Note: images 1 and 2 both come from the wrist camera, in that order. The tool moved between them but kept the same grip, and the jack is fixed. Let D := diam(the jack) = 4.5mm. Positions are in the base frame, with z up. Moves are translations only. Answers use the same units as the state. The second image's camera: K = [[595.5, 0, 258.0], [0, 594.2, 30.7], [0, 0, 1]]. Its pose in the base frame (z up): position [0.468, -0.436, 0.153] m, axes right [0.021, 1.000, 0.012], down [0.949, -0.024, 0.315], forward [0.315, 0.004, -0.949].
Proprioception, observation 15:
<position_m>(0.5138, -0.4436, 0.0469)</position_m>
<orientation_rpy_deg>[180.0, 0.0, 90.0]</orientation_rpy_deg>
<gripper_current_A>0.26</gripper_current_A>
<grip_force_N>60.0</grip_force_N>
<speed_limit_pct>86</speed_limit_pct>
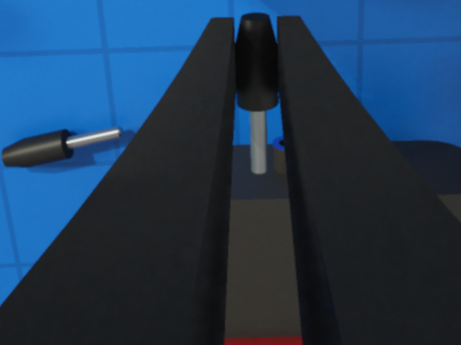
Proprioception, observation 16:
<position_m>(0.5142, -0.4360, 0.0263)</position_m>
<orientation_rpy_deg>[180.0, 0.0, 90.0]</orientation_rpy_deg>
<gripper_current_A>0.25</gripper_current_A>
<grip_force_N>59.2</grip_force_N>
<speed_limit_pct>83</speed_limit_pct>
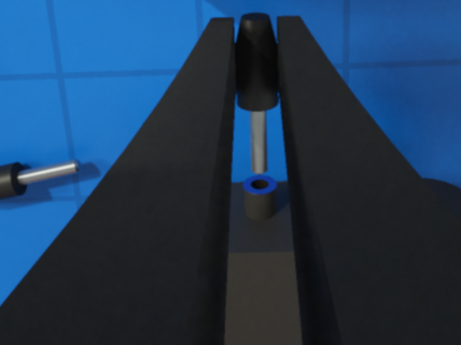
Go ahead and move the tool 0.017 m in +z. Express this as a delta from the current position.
(0.0000, 0.0000, 0.0170)
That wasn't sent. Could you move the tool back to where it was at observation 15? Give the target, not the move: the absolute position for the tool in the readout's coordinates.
(0.5138, -0.4436, 0.0469)
